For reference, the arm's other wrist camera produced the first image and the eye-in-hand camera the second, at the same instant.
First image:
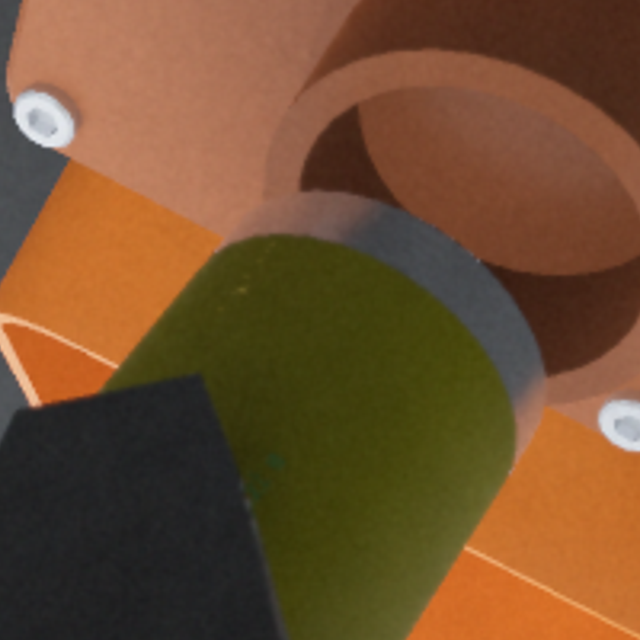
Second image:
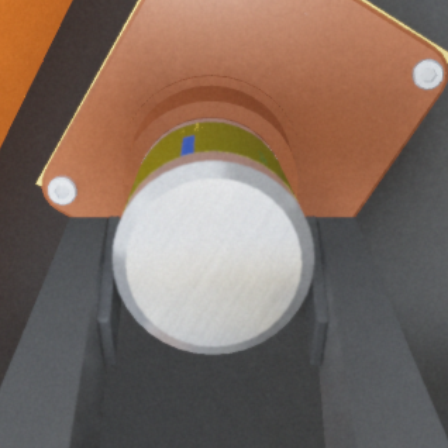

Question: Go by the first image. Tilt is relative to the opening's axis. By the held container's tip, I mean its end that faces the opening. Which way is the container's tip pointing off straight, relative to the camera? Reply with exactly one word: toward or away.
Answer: toward
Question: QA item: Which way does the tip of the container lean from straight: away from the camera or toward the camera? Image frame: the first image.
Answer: The tip leans 2.8° toward the camera.
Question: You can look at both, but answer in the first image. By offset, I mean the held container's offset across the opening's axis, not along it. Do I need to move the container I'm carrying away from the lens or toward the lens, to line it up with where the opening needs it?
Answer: I need to move it toward the lens.
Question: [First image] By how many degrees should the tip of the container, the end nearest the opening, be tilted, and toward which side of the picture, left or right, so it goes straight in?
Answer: 5.9° to the left
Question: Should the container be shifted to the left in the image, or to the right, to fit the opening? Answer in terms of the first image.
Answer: It should be shifted to the right.
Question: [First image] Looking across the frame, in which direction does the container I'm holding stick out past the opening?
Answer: To the left.
